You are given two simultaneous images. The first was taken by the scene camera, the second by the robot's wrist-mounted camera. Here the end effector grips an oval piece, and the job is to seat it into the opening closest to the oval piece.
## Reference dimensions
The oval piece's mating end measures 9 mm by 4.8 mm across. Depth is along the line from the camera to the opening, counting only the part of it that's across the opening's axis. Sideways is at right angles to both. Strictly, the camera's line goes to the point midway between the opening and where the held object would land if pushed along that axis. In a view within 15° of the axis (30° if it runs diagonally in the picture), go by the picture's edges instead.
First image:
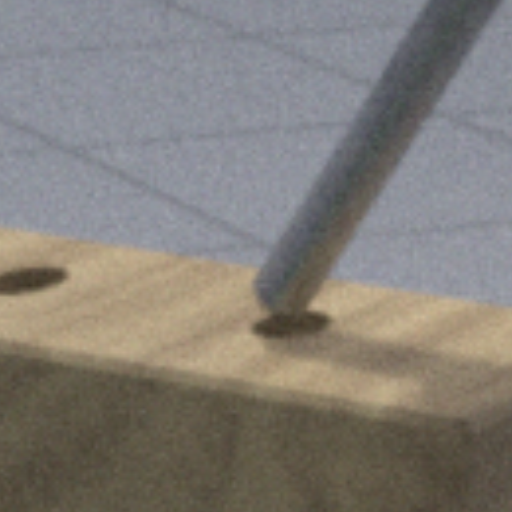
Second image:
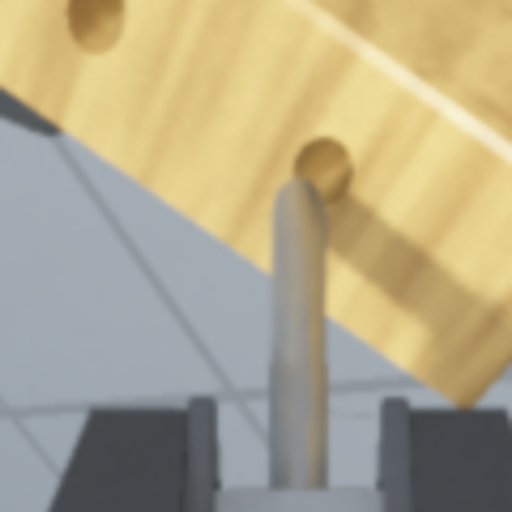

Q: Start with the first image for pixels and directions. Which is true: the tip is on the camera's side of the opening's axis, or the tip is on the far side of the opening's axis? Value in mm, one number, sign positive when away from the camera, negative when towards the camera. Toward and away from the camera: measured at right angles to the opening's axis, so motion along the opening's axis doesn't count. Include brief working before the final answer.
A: The first image: tip at (274, 303), opening at (291, 324)
The second image: tip at (298, 210), opening at (322, 172)
Let g be the gap along the axis, d the offset away from the first image's camera, and s the offset to the right in the first image
s ≈ -1.4 mm
In the first image it looks 1.6 mm out along the axis: 0.97 g + 0.25 d = 1.6
In the second image it looks 3.9 mm out along the axis: 0.77 g - 0.55 d - 0.34 s = 3.9
Solving: g = 2.4 mm, d = -2.9 mm
Answer: -2.9
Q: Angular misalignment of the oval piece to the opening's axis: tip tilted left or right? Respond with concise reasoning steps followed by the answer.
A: Tip at (274, 303)
20 mm back along its center line: (410, 86)
If it were straight, that would be at (287, 50)
The difference has a component of 124.9 px right
At about 13.09 px/mm, that's 124.9 / 13.09 = 9.5 mm
Its back end leans asin(9.5 / 20) = 28° that way, so its tip points left
Answer: Left
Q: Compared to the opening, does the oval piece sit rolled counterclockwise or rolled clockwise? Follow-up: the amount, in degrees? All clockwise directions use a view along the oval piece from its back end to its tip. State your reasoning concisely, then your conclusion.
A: Across its tip, its midline runs from (255, 291) to (294, 315)
Matched to the opening, that would run from (257, 290) to (291, 316)
So it's rolled about 22° counterclockwise
Answer: 22° counterclockwise
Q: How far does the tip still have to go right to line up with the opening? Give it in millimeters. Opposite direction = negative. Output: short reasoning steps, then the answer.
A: Tip at (274, 303), opening at (291, 324)
Gap along the axis ≈ 2.4 mm
Pushed straight in, it lands at (273, 333)
Its miss has a component of 17.7 px left
Scale that way ≈ 12.73 px/mm
Offset = 17.7 / 12.73 = 1.4 mm
Answer: 1.4
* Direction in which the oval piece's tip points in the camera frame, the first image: [-0.47, 0.78, 0.41]
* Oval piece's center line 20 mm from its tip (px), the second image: (298, 375)
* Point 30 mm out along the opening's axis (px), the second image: (148, 401)
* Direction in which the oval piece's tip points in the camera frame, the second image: [0.00, -0.81, 0.59]
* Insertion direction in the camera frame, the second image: [0.48, -0.73, 0.50]
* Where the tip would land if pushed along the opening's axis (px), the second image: (311, 193)
